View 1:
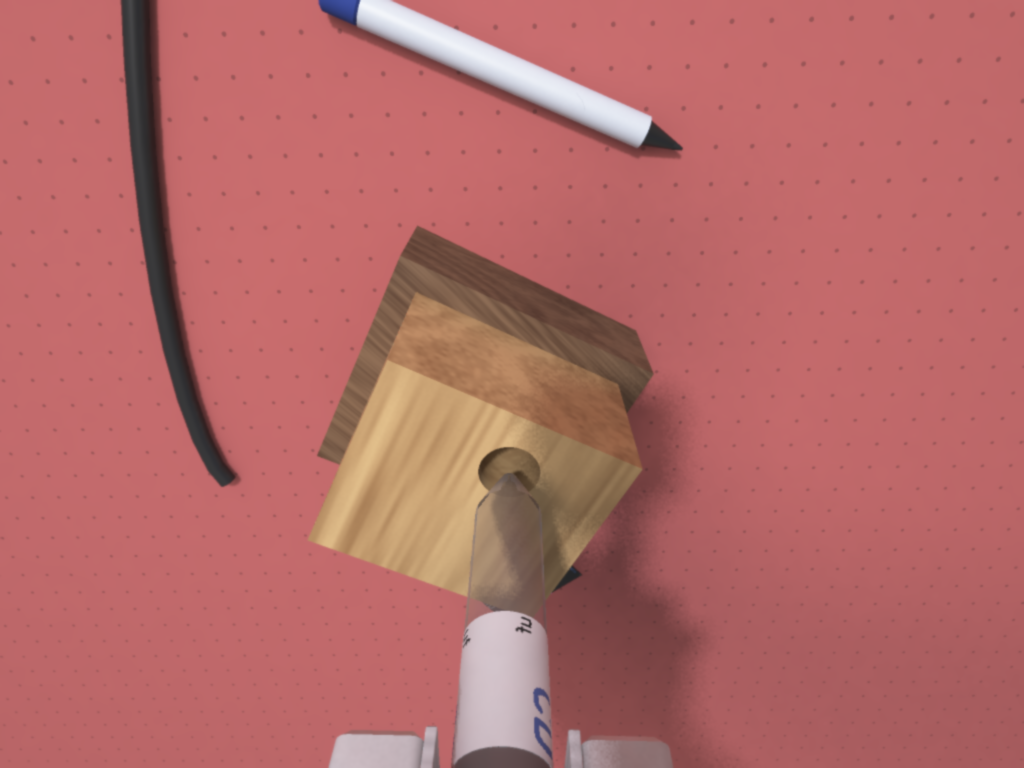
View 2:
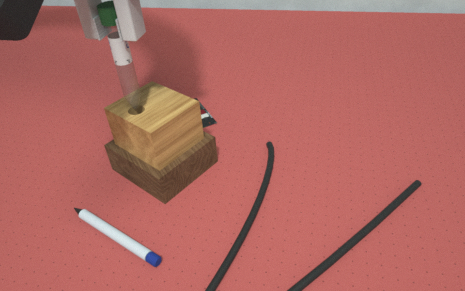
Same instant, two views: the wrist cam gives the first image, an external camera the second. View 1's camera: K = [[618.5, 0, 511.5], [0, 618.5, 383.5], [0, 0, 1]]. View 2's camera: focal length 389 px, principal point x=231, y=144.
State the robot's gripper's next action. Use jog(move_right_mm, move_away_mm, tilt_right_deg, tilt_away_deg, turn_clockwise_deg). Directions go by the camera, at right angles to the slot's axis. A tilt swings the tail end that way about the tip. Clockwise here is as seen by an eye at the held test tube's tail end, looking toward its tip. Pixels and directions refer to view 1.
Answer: jog(0.0, 0.1, 0, 0, 0)
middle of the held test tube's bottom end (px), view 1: x=509, y=479
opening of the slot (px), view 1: x=509, y=472
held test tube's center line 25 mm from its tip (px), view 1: x=507, y=552
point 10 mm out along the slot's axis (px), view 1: x=508, y=498
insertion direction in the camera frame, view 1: [0.01, -0.48, 0.88]
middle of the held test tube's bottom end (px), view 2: x=135, y=107
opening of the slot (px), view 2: x=136, y=110
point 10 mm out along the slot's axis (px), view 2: x=134, y=101
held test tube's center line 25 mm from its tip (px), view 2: x=129, y=84
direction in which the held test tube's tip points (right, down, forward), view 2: [0.06, 0.77, 0.63]
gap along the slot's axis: 2.8 mm
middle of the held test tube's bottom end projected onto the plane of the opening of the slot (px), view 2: x=136, y=110
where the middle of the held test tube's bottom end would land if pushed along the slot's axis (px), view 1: x=509, y=472
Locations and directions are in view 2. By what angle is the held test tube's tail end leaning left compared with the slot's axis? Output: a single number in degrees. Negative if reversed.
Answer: 0
